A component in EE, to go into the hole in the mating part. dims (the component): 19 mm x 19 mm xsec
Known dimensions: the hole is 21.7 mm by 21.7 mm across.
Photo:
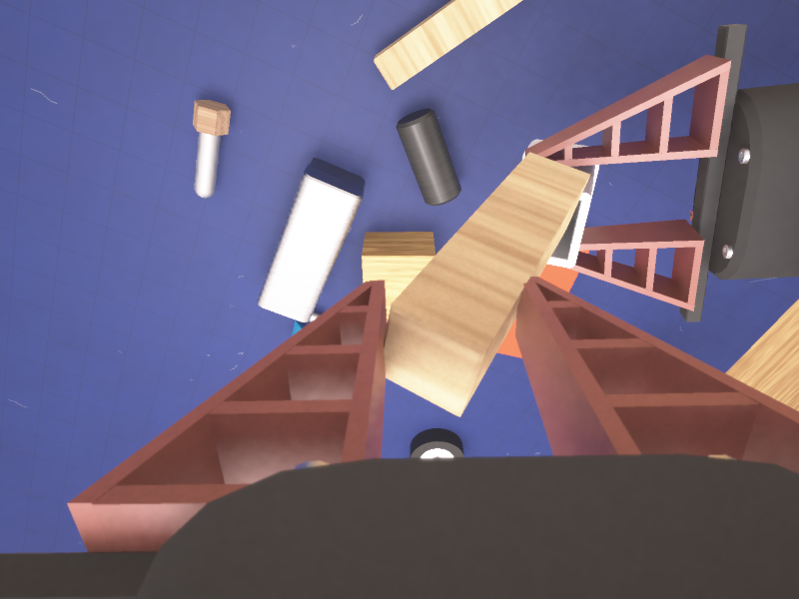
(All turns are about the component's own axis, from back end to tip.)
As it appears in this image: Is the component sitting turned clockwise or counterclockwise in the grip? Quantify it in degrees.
clockwise, 13°
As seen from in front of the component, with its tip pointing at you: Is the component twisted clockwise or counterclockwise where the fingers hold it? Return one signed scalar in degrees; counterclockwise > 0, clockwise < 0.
13
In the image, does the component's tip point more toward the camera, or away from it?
away
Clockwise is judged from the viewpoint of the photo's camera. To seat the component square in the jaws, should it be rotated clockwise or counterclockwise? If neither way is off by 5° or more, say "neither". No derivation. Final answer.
counterclockwise
